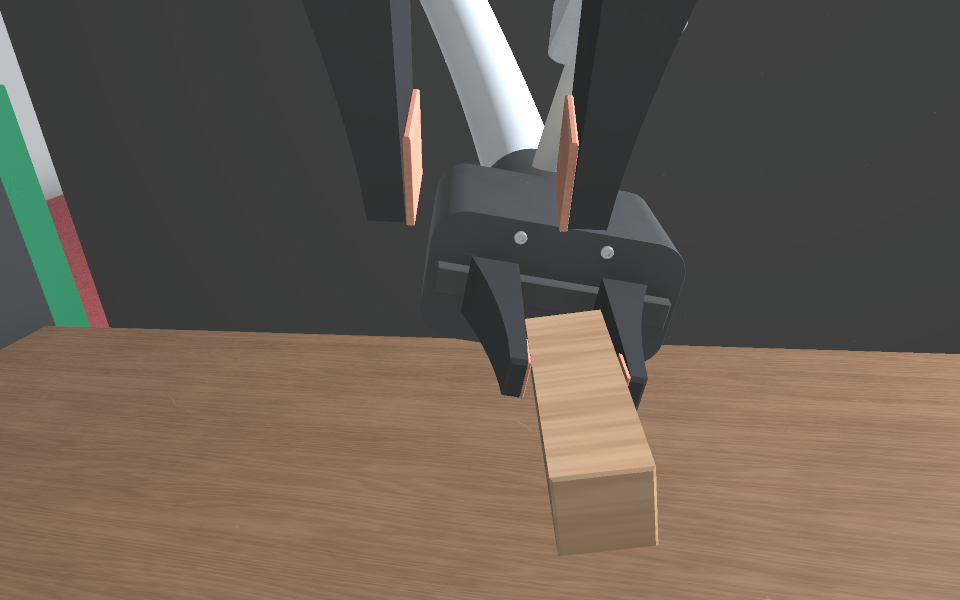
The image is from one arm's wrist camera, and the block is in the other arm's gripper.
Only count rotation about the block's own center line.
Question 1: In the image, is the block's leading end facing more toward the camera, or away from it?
toward

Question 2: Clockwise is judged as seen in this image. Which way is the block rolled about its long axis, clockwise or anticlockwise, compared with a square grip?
anticlockwise

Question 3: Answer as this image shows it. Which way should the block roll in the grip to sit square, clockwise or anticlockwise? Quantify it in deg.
clockwise, 18°

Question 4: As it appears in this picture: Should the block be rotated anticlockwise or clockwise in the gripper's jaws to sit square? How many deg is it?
clockwise, 18°

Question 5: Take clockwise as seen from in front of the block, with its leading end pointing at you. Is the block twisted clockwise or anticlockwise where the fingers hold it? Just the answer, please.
anticlockwise
